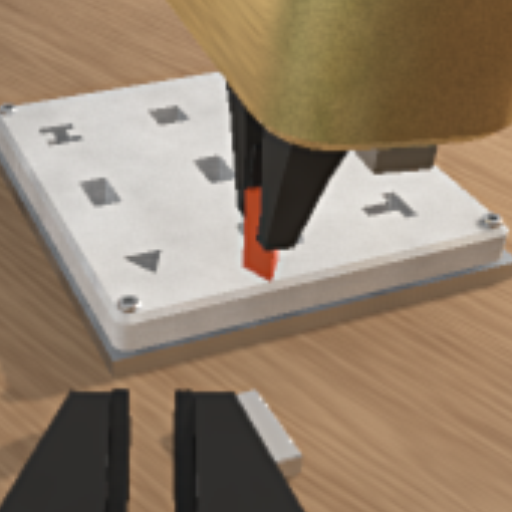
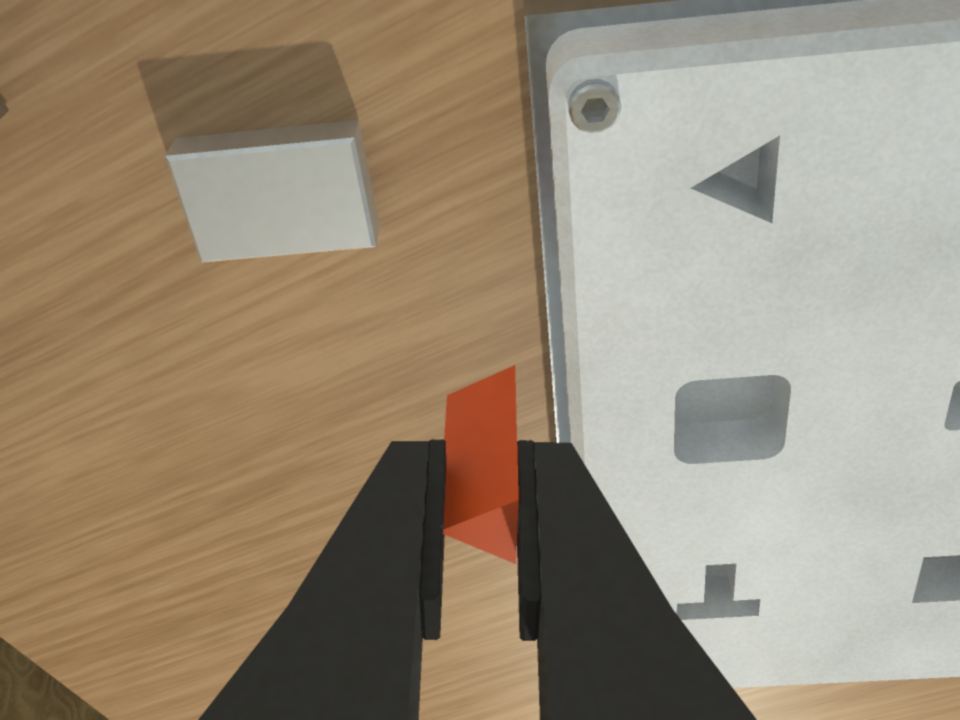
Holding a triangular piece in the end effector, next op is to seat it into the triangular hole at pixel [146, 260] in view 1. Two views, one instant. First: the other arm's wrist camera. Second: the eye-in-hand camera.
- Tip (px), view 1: (263, 270)
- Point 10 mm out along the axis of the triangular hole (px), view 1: (146, 232)
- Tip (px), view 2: (491, 395)
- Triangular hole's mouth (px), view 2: (747, 183)
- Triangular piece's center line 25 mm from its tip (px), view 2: (490, 531)
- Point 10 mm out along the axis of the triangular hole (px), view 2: (763, 221)
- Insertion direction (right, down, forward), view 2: [0.01, -0.61, 0.79]
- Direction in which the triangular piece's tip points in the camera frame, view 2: [0.01, -0.59, 0.81]
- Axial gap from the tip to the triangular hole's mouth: 1.51 cm
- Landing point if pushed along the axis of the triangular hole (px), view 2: (492, 330)
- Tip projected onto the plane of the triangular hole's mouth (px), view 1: (259, 313)
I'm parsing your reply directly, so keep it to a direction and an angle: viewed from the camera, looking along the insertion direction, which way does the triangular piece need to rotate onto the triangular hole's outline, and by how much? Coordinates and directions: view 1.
counterclockwise 6°
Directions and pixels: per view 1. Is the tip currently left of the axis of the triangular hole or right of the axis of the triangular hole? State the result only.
Right
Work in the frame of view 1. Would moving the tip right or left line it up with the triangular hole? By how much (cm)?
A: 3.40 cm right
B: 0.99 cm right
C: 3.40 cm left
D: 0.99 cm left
C
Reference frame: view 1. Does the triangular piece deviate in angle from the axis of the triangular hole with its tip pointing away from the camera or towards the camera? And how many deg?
Away, 1 deg
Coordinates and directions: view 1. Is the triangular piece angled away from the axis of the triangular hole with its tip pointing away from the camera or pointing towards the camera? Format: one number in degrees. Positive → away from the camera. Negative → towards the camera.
1
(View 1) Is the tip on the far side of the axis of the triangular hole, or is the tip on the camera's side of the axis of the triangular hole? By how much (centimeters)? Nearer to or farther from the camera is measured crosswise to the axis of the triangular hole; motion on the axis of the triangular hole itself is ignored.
Camera's side, 2.35 cm
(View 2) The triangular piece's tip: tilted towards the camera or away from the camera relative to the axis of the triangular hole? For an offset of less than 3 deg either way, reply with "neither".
neither
